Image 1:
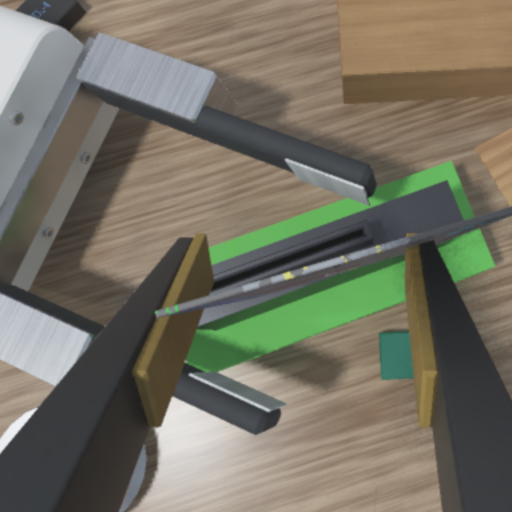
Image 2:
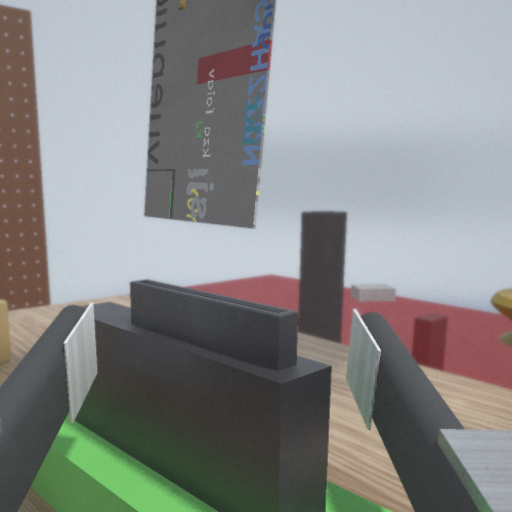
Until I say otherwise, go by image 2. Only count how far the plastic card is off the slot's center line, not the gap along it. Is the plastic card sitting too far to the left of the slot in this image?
Yes
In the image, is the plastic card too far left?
Yes
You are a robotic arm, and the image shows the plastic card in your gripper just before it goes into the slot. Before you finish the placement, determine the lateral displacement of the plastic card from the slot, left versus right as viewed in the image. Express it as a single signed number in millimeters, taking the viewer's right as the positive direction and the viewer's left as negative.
-2.6 mm
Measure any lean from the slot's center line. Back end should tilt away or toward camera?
toward
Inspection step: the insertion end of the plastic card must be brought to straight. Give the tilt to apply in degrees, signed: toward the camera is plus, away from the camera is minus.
-3°
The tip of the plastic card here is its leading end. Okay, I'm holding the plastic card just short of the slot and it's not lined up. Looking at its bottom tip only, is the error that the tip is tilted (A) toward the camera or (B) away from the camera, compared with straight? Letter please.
A
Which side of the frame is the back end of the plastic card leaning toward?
Right
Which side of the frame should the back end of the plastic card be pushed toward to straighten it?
Left
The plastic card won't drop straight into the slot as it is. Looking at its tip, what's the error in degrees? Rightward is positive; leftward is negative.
-5°
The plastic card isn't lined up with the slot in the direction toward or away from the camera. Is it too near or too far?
Too far
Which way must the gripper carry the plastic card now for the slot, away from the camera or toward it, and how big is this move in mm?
Toward the camera, 21.0 mm.
